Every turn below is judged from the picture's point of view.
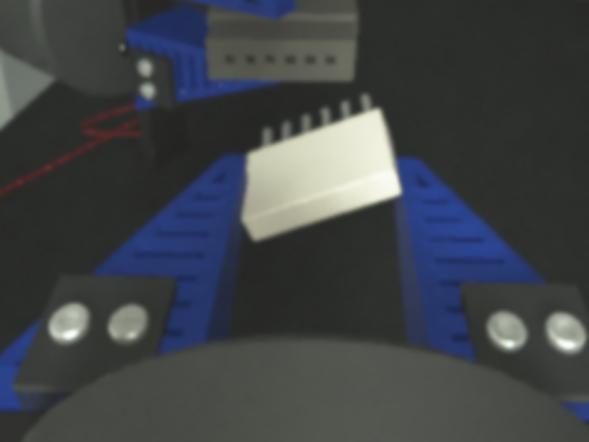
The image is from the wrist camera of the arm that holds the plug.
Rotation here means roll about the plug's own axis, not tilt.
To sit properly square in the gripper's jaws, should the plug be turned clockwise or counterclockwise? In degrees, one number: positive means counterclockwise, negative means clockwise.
-22
